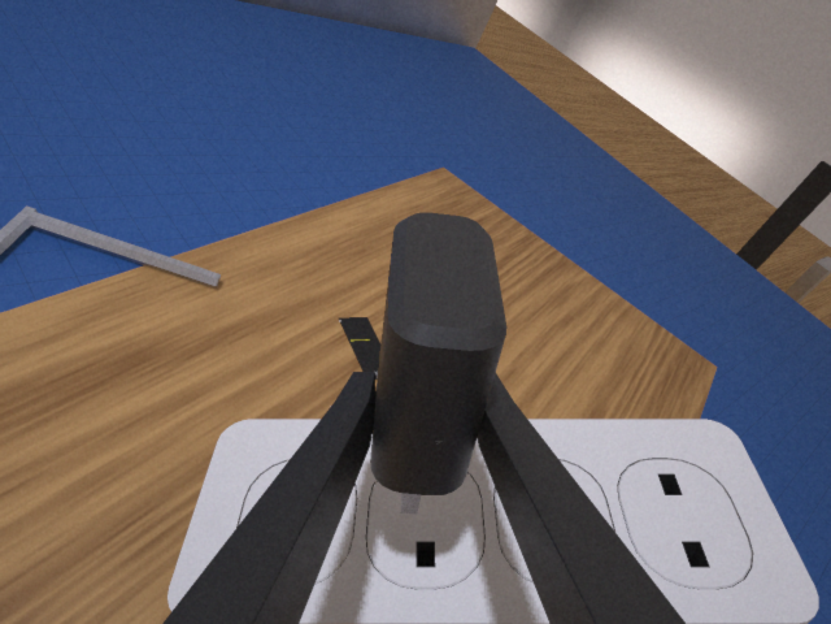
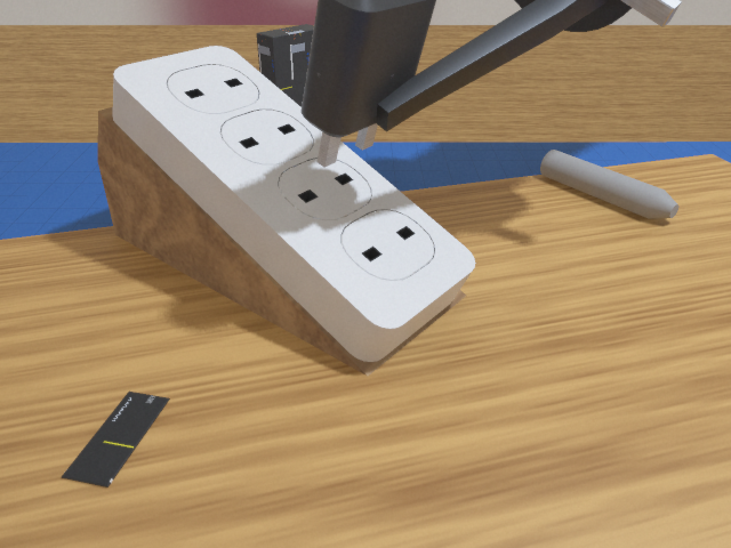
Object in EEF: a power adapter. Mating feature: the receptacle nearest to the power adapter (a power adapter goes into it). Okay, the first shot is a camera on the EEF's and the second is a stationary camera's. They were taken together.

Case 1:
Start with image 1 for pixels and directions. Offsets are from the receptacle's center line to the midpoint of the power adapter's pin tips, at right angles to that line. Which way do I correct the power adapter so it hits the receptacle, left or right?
right

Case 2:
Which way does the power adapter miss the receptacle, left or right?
left

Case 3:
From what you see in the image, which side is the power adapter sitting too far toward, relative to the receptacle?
The left

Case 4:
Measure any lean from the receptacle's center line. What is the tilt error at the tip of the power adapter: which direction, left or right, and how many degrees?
Left, 7°

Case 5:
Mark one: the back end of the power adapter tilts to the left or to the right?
right

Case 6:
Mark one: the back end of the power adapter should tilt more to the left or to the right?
left

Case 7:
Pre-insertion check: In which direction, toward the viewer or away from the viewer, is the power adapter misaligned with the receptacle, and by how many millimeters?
Away from the viewer, 1.6 mm

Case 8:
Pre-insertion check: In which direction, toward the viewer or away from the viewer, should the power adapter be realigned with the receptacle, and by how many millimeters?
Toward the viewer, 1.6 mm
